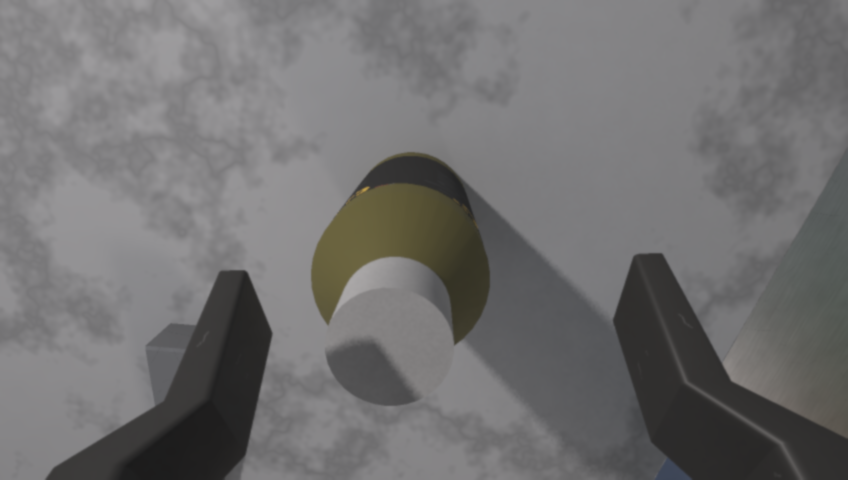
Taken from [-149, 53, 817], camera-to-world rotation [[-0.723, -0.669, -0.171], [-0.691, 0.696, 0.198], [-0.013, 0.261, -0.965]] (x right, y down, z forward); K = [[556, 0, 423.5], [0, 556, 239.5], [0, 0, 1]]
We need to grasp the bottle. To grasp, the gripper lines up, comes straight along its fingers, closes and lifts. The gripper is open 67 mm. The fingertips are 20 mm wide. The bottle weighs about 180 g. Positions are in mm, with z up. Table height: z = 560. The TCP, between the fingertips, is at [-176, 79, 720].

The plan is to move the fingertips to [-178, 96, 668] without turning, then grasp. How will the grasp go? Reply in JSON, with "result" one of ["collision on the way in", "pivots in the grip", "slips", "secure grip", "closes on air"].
{"result": "secure grip"}

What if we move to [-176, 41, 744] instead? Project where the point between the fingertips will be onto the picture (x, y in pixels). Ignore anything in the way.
[640, 171]

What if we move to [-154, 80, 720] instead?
[348, 226]
